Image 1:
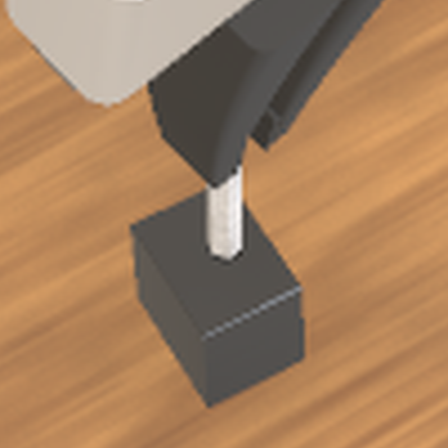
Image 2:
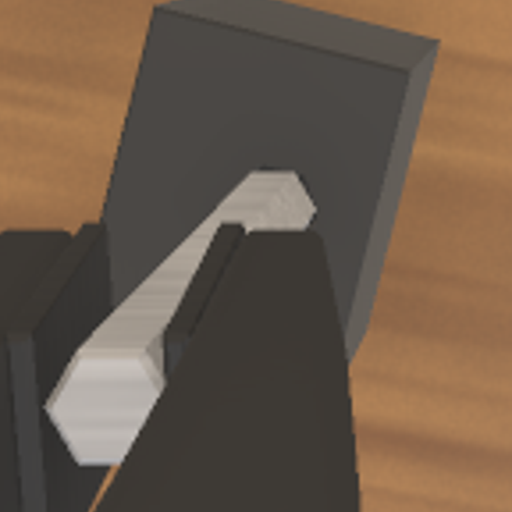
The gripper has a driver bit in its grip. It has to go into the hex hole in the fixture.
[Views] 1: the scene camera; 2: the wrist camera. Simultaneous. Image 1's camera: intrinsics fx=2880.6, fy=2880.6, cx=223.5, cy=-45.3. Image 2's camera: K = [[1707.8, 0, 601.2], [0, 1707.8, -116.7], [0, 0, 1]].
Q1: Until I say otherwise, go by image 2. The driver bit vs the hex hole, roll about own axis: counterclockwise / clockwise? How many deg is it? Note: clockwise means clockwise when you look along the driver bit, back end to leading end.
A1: counterclockwise, 14°
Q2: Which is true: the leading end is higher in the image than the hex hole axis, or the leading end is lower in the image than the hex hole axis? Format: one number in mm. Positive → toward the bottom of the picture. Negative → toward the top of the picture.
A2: -0.2
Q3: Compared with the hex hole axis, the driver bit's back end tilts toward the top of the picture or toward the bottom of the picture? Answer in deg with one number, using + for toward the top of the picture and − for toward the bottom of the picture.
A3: -1
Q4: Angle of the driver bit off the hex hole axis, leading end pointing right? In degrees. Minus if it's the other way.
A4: -1
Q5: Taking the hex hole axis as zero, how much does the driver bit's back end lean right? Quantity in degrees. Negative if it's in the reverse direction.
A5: +1
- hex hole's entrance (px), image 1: x=225, y=246
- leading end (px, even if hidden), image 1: x=225, y=244
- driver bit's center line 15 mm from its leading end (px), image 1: x=225, y=209
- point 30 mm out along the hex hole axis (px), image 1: x=221, y=174
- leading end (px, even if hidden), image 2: x=274, y=208
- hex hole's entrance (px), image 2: x=272, y=209
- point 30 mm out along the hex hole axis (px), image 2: x=202, y=281
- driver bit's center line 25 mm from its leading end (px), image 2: x=223, y=270
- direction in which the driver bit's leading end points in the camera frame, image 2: [-0.02, -0.01, 1.00]
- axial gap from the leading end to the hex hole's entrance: 0.2 mm
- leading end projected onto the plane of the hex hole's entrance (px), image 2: x=274, y=207
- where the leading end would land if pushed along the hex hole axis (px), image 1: x=225, y=245
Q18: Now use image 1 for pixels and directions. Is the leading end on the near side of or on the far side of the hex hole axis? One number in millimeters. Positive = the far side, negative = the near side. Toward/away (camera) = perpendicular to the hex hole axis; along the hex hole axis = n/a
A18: +0.3
